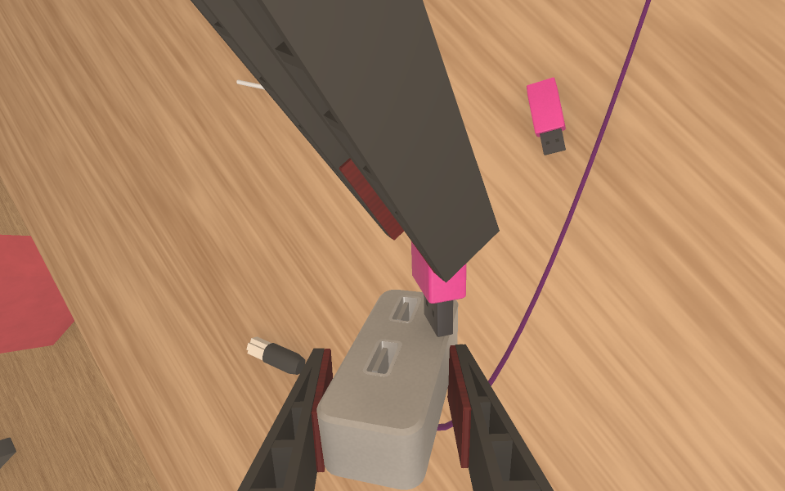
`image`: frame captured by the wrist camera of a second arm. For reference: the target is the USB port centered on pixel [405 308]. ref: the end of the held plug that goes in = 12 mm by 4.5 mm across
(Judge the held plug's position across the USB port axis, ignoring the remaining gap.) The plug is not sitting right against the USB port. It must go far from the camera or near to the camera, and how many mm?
Far from the camera, by 10.0 mm.
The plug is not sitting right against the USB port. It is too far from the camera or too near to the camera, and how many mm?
Too near to the camera, by 10.0 mm.
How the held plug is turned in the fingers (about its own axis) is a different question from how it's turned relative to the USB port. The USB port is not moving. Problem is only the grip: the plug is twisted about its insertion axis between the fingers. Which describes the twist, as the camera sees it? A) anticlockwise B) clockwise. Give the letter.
B
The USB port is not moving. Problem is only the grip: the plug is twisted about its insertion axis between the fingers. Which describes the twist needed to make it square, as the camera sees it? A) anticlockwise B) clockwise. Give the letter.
A
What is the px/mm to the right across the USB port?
3.3
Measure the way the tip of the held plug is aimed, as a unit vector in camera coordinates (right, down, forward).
[0.04, 0.90, 0.43]
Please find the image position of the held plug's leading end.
(438,324)
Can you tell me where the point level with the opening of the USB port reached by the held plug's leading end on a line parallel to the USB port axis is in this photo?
(438,327)
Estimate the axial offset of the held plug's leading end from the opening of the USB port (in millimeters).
1.1 mm
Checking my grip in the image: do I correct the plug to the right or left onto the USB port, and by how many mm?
Left, 9.3 mm
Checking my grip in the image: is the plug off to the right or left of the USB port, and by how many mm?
Right, 9.3 mm
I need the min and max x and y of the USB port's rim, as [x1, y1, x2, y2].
[391, 296, 418, 321]
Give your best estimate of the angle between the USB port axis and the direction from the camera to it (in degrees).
57°
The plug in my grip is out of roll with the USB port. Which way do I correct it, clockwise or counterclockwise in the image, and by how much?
Clockwise, by 30°.
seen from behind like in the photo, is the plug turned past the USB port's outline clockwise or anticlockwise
anticlockwise
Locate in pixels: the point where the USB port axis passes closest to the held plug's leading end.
(405,305)
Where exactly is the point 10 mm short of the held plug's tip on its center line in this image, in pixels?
(437,293)
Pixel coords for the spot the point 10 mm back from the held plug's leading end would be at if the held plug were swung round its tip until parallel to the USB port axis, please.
(437,293)
